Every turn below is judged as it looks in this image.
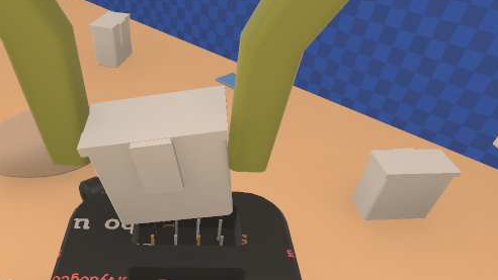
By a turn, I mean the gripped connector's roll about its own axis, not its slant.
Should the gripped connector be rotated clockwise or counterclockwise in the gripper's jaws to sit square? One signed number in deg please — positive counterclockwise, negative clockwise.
0

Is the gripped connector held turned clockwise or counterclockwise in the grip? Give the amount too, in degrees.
0 degrees
